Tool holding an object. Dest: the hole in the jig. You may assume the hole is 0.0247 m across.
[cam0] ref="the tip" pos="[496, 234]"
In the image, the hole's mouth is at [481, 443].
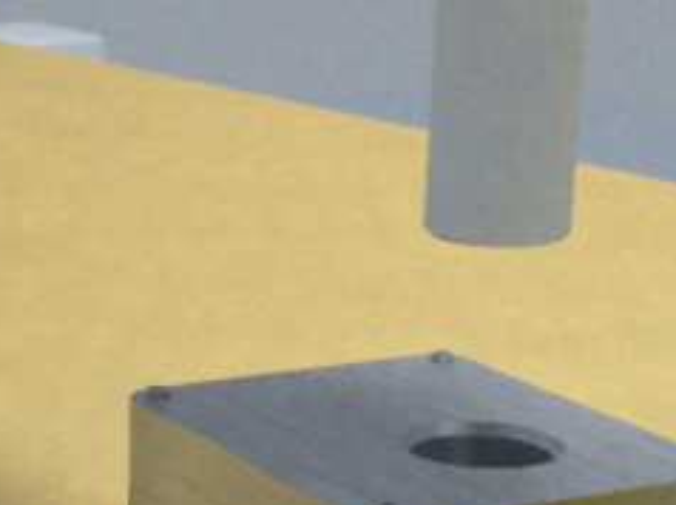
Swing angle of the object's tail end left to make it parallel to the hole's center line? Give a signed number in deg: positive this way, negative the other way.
0
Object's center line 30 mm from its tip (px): [509, 48]
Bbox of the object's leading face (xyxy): [430, 220, 562, 248]
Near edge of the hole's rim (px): [480, 464]
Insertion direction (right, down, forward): [-0.02, 0.93, 0.38]
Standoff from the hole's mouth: 36 mm
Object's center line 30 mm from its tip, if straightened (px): [509, 48]
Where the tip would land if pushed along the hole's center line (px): [481, 443]
